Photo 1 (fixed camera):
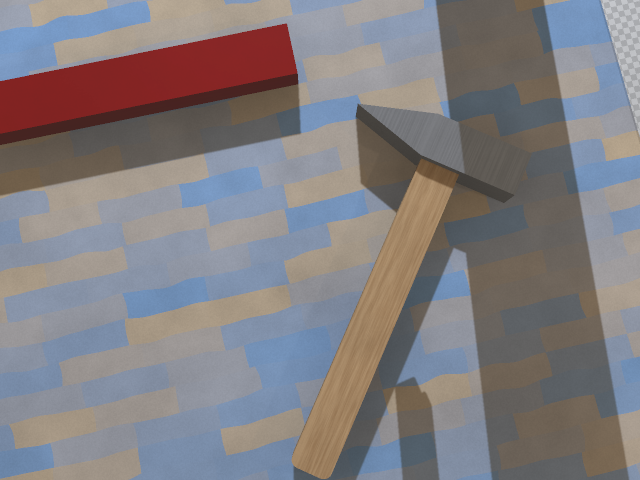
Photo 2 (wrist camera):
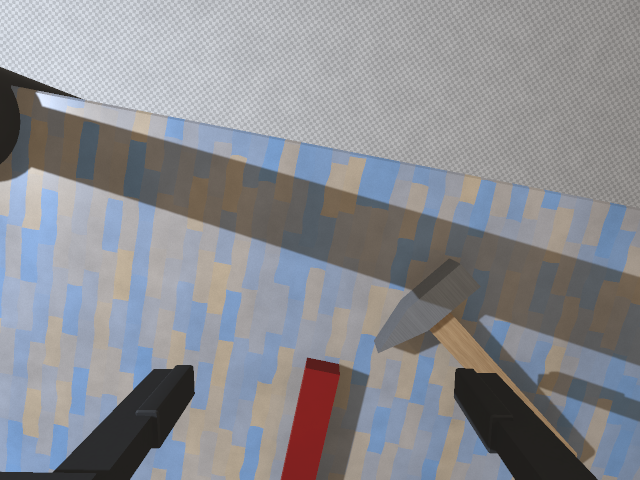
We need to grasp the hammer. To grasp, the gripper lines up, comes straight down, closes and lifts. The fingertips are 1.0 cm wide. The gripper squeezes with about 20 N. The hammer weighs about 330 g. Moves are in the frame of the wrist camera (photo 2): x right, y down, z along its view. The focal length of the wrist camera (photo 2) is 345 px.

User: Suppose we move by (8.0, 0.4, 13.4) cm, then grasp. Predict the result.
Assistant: It's held firmly, and lifts cleanly.

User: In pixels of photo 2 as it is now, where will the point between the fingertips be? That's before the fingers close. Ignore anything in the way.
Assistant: (426, 315)

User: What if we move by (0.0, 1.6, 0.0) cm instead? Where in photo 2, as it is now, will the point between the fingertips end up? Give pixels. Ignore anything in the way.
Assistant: (323, 423)

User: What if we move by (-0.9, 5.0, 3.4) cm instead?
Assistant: (304, 457)

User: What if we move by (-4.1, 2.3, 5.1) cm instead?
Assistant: (245, 385)

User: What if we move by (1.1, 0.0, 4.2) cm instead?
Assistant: (344, 346)

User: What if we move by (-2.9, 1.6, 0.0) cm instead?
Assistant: (247, 423)

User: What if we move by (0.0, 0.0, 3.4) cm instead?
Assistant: (322, 352)

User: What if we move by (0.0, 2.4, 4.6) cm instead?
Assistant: (322, 391)
